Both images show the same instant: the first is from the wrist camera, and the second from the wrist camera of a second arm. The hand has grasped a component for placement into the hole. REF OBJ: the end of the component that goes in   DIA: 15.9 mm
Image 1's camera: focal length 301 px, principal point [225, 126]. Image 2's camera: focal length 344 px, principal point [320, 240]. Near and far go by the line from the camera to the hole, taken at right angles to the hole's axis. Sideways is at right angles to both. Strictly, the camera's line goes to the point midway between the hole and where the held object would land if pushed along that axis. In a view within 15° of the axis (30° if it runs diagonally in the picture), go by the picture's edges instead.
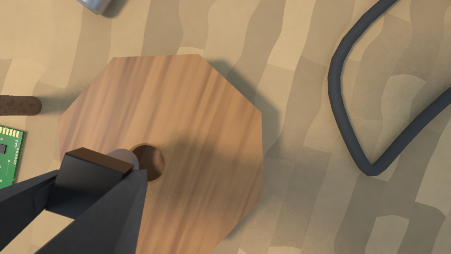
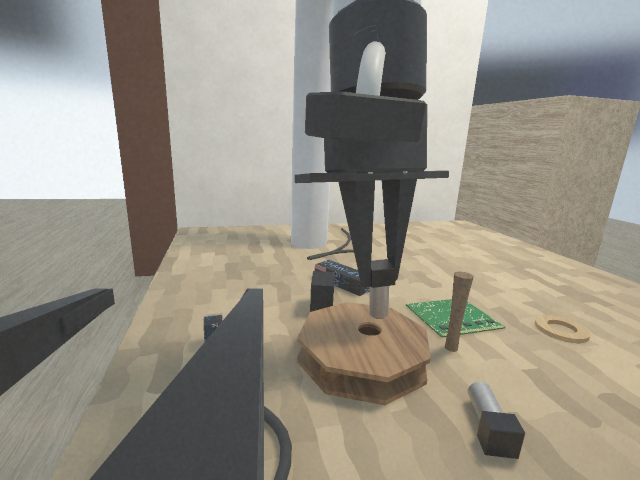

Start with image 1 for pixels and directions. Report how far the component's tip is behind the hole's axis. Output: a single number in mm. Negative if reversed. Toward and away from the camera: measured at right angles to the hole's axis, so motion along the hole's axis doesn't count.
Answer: 5.5
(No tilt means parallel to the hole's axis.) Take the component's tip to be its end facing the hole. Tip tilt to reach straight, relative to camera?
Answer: 5° toward the camera.
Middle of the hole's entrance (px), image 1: [145, 164]
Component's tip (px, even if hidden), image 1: [122, 164]
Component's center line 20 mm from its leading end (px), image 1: [110, 173]
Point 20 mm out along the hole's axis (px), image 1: [132, 172]
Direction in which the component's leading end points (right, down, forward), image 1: [-0.08, -0.06, 0.99]
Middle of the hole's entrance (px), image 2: [369, 328]
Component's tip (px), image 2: [378, 315]
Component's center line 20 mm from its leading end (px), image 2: [379, 294]
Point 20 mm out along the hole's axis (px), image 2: [371, 307]
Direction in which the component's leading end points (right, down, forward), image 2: [0.04, 0.94, 0.33]
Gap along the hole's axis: 11.7 mm
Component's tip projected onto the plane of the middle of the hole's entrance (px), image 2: [377, 327]
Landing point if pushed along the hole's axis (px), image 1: [130, 160]
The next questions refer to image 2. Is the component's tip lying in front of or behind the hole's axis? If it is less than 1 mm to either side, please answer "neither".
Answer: Behind
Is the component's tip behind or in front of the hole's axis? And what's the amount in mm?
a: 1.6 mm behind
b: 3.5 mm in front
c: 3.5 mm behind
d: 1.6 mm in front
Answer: c
